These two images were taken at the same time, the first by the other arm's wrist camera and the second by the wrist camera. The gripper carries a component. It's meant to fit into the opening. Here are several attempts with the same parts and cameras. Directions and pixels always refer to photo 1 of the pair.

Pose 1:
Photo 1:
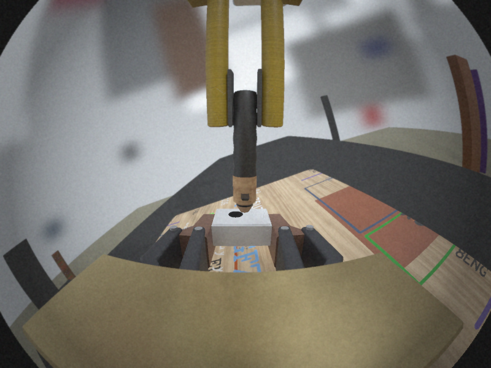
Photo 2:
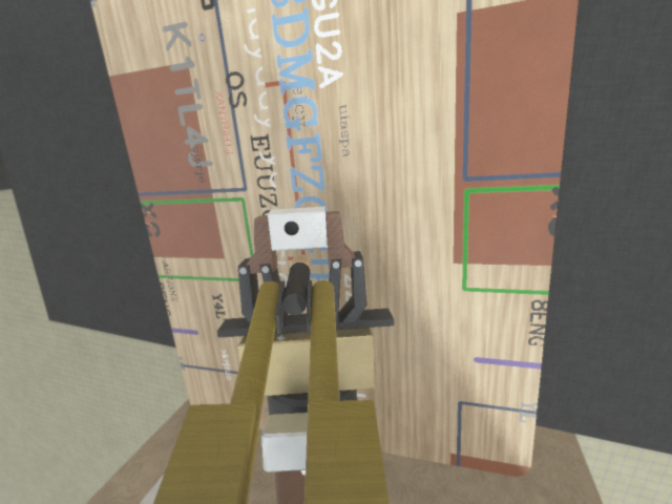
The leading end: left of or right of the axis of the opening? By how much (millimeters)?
right, 5.5 mm

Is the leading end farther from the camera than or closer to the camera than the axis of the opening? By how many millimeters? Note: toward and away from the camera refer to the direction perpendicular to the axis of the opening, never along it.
closer, 19.0 mm

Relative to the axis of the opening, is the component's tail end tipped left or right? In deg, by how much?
0 degrees

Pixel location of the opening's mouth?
(235, 214)

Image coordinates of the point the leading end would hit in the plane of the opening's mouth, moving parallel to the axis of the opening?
(244, 228)

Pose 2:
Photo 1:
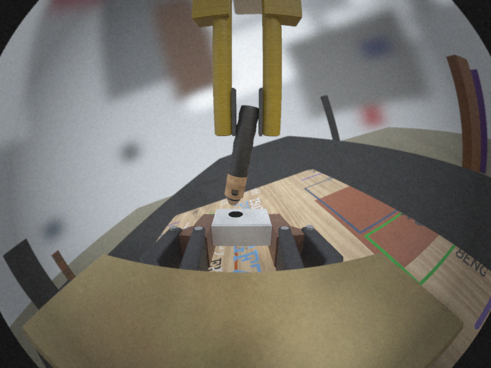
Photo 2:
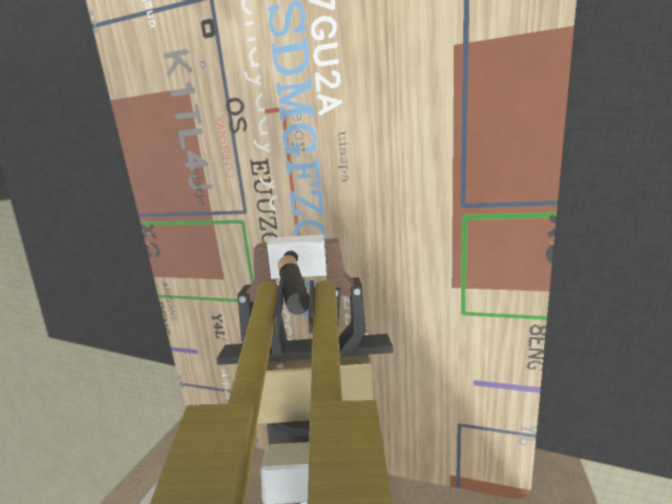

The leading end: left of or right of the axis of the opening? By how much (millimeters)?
left, 2.1 mm

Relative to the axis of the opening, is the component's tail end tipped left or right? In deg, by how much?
right, 10 degrees

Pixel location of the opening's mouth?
(235, 214)

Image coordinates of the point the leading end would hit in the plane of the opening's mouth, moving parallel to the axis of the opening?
(232, 214)

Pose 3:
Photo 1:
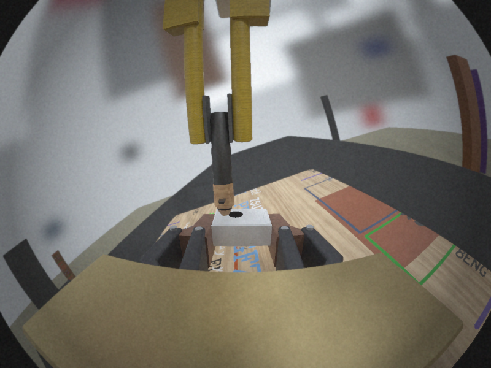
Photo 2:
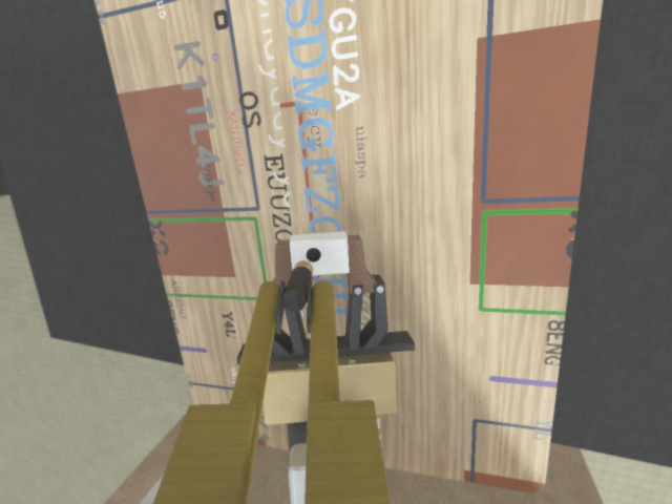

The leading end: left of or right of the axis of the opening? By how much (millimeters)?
left, 7.0 mm

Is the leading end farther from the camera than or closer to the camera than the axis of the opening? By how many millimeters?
closer, 6.5 mm

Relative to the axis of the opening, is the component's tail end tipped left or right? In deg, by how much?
left, 2 degrees

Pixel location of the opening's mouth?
(235, 214)

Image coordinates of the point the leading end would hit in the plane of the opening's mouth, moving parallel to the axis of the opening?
(225, 218)

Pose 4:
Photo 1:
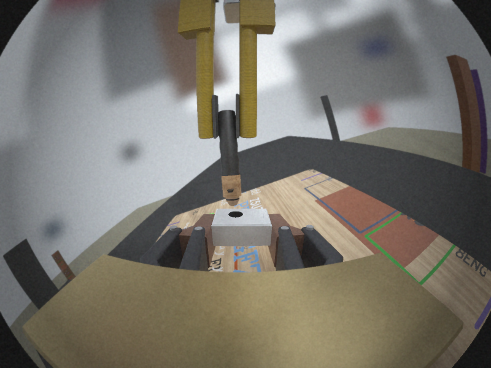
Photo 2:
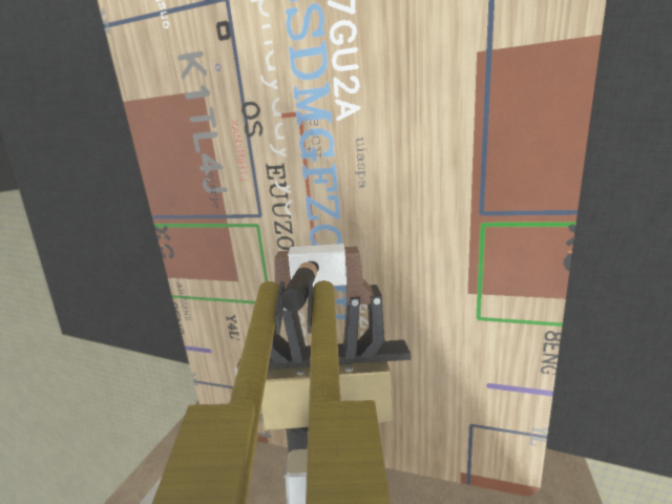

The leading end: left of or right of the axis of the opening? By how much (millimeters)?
left, 1.6 mm

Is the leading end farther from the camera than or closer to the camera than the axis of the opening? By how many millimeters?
farther, 1.6 mm

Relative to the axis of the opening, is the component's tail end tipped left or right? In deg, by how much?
left, 4 degrees

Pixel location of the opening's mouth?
(235, 214)

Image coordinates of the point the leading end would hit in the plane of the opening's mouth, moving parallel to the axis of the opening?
(233, 213)

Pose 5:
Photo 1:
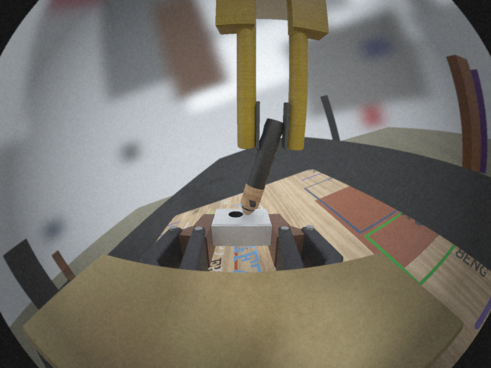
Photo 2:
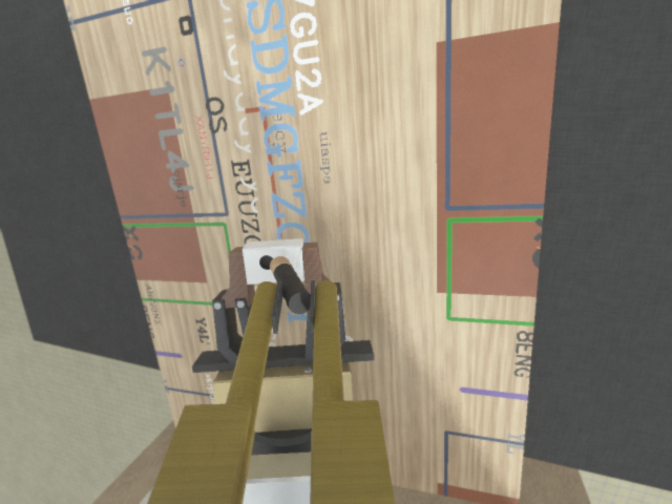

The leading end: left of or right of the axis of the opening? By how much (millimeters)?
right, 7.4 mm

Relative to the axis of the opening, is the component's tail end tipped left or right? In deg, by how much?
right, 16 degrees

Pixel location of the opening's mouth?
(235, 214)

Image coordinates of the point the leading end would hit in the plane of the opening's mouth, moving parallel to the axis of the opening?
(246, 214)

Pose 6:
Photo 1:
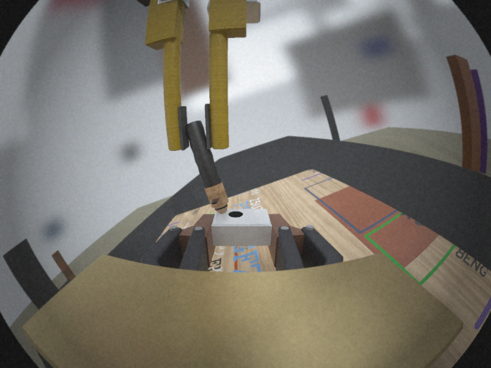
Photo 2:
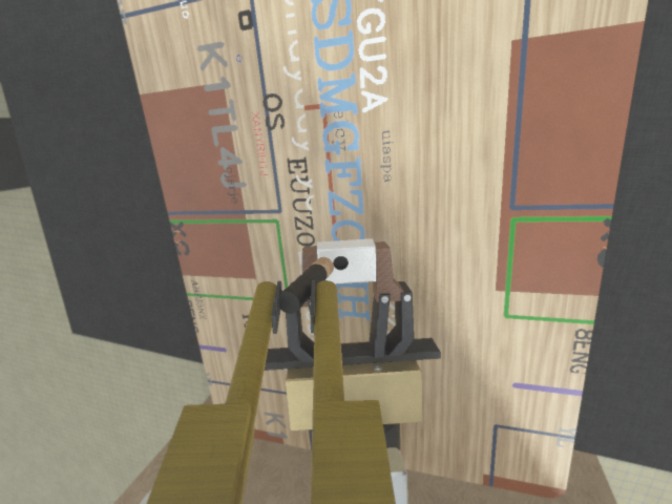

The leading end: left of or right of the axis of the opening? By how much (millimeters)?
left, 8.5 mm

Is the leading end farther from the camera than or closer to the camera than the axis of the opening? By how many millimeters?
farther, 1.5 mm

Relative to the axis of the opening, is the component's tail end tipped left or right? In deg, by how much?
left, 17 degrees

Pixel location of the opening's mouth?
(235, 214)

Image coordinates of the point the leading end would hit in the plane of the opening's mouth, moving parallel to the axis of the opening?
(223, 213)
